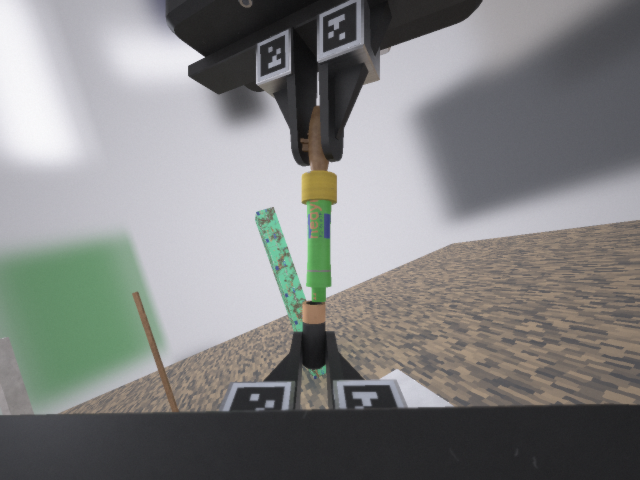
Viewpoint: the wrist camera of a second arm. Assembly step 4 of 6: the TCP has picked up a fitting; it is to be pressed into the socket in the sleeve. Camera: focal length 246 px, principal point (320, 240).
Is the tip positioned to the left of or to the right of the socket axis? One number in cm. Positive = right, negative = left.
+0.19
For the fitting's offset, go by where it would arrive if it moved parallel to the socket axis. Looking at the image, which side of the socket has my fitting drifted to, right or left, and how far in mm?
Right, 1.9 mm
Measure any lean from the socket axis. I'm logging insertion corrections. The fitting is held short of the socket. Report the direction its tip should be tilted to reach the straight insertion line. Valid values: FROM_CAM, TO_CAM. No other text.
FROM_CAM
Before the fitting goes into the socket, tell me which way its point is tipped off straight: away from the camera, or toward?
Toward
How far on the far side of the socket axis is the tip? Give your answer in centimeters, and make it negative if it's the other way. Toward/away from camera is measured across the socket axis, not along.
-0.08
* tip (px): (318, 300)
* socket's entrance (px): (313, 302)
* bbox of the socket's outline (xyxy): [306, 301, 321, 304]
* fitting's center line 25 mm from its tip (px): (319, 236)
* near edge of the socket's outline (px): (313, 304)
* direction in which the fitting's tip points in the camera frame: [0.00, 1.00, -0.06]
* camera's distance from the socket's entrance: 9.9 cm
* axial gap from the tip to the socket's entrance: 0.09 cm
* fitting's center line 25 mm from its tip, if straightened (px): (318, 236)
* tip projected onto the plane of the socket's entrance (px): (318, 303)
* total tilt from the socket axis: 3.1°
